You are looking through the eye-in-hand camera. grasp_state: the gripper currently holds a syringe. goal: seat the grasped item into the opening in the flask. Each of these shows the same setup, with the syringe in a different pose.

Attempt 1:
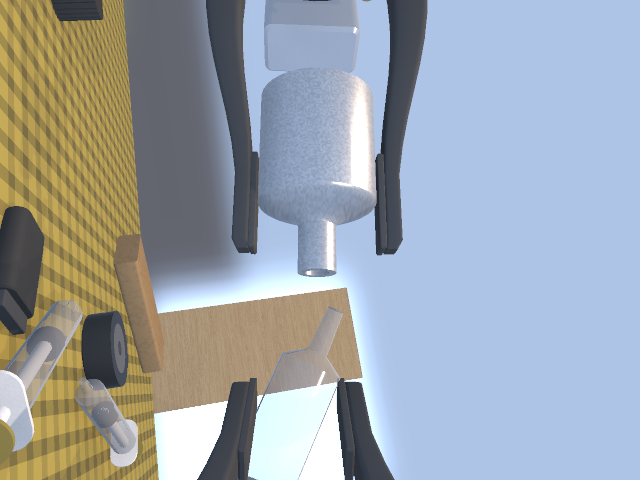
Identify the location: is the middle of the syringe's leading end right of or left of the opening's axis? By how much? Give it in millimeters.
Right, 4.1 mm

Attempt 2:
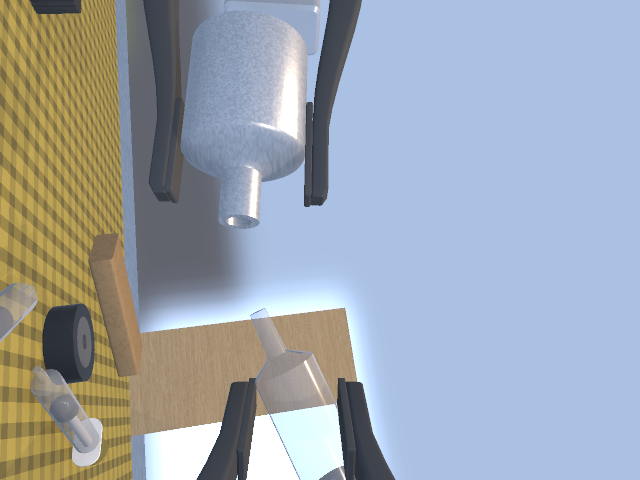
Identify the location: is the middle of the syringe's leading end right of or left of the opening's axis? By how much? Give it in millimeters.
Right, 5.1 mm

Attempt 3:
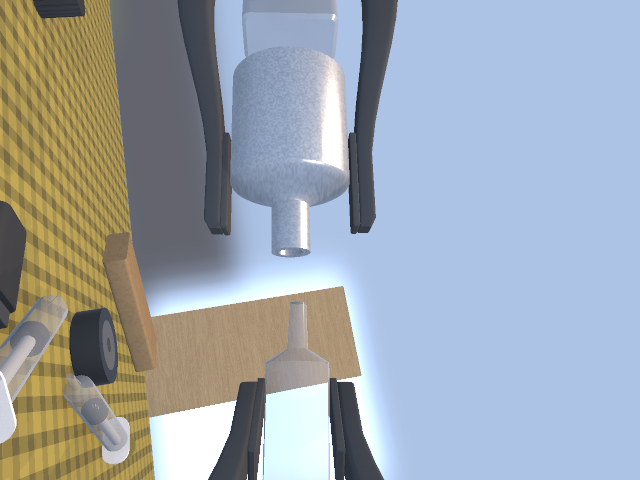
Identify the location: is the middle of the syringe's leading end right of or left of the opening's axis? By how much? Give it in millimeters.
Right, 1.5 mm

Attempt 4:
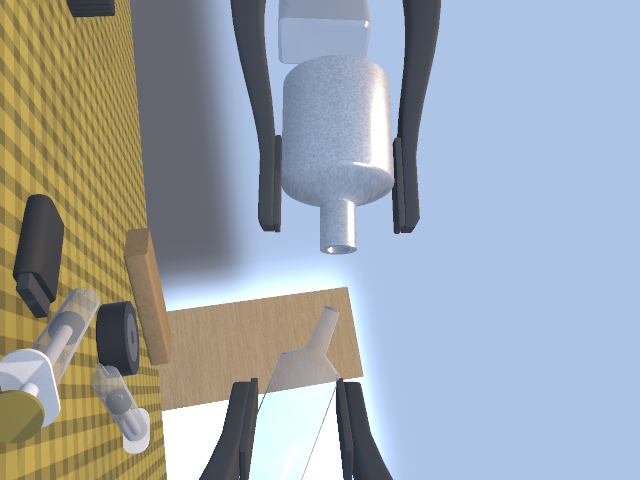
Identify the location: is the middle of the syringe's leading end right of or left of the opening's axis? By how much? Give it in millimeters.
Left, 1.6 mm

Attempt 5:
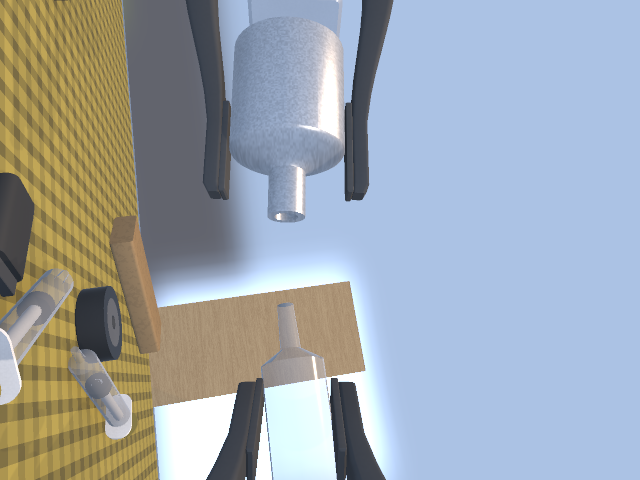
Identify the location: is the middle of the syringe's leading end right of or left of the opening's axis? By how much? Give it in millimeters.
Right, 0.1 mm
